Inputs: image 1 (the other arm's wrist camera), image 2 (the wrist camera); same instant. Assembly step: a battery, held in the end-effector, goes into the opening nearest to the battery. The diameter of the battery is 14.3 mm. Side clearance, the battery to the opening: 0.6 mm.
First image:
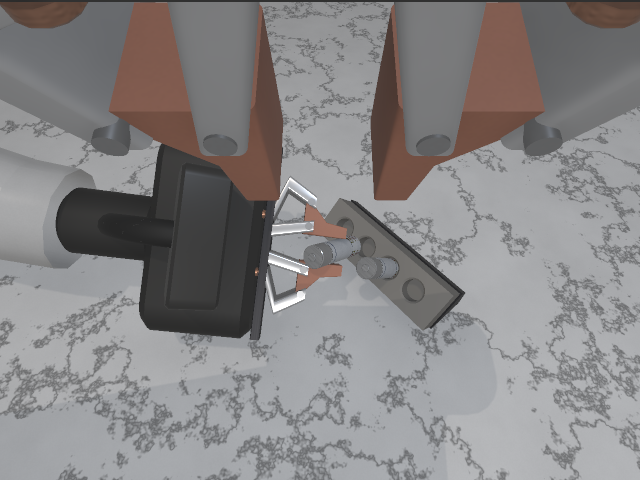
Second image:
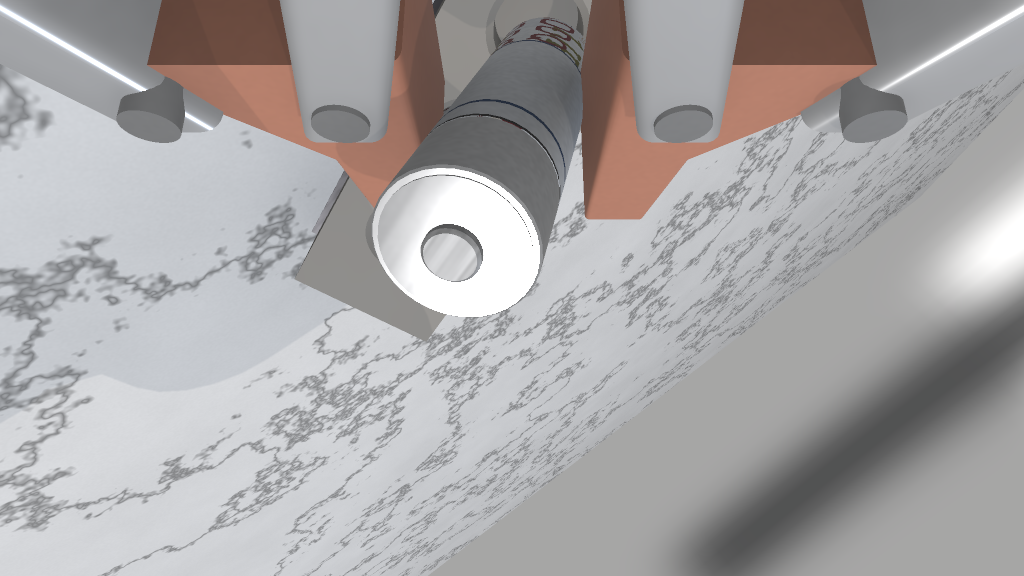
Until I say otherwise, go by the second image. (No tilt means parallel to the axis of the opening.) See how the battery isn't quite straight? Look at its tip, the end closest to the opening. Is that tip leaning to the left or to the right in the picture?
Right
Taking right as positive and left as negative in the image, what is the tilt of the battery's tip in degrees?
11°
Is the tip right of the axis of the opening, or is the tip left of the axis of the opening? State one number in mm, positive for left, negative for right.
-0.2
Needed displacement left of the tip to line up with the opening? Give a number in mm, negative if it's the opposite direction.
0.2
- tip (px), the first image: x=351, y=245
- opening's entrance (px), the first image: x=364, y=247
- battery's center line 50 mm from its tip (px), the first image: x=312, y=257
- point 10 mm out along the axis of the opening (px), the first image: x=358, y=246
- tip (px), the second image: x=544, y=69
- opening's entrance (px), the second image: x=538, y=34
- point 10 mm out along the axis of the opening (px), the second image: x=540, y=49
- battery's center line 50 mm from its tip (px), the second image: x=454, y=249
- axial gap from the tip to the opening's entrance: 21.3 mm
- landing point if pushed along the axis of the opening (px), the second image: x=539, y=33
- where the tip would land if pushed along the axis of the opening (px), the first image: x=364, y=247
